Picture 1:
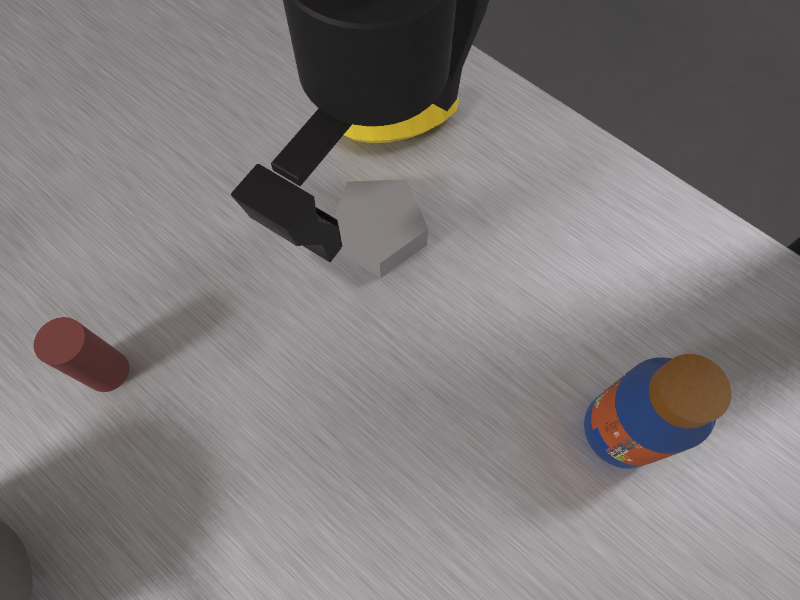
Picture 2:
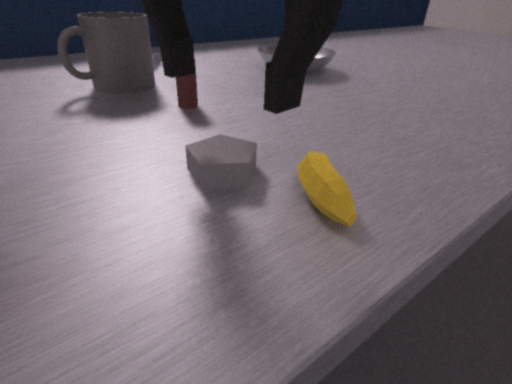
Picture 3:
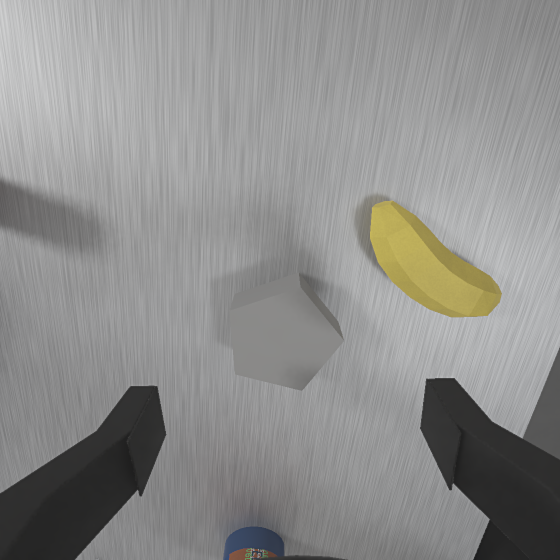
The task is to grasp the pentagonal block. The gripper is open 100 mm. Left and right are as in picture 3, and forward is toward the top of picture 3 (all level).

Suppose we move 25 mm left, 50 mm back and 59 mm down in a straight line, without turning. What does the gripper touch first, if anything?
Nothing
